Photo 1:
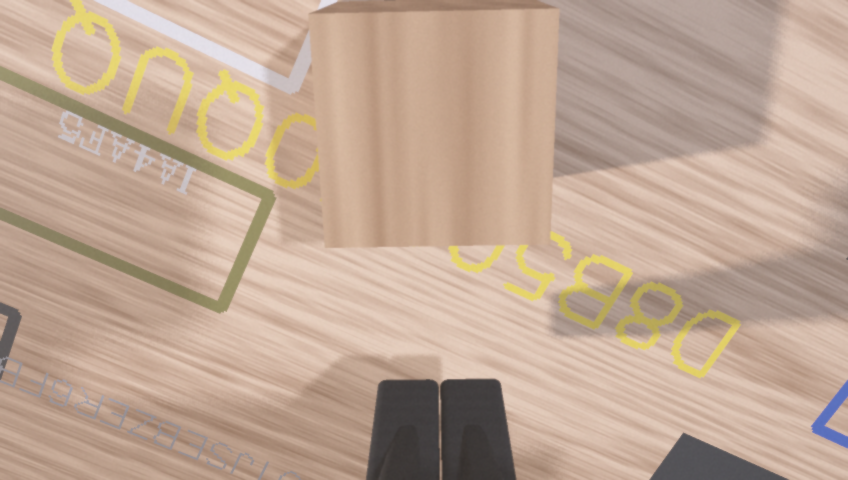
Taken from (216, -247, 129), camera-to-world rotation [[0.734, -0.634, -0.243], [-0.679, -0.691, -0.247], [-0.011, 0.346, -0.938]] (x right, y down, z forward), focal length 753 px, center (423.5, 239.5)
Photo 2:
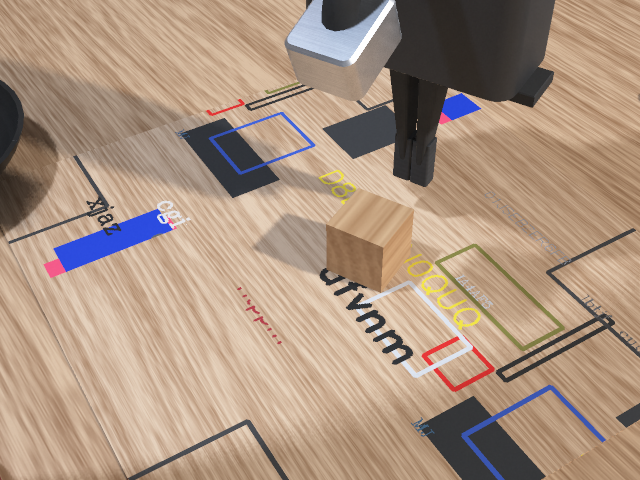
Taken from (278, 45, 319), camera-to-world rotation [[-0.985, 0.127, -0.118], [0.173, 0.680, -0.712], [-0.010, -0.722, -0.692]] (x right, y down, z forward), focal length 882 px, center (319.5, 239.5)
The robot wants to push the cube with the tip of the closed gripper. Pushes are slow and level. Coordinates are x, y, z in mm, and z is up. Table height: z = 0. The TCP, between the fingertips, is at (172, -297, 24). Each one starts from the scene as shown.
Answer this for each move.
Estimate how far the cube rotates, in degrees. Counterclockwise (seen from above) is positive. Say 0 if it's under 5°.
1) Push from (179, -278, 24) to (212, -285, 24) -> 24
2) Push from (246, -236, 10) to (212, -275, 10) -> -41
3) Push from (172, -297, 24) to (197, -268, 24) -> 0
